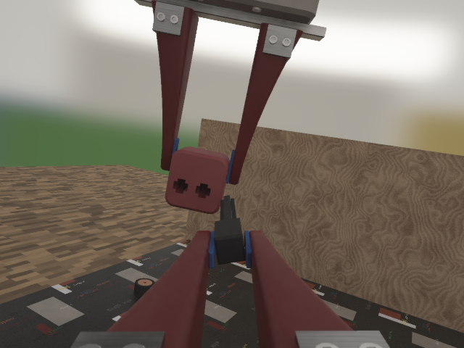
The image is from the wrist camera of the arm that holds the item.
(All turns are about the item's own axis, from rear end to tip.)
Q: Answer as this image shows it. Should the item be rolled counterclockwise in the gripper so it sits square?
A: no
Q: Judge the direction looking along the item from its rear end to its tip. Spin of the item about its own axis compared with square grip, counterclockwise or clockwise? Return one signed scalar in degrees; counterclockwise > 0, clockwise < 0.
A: 8
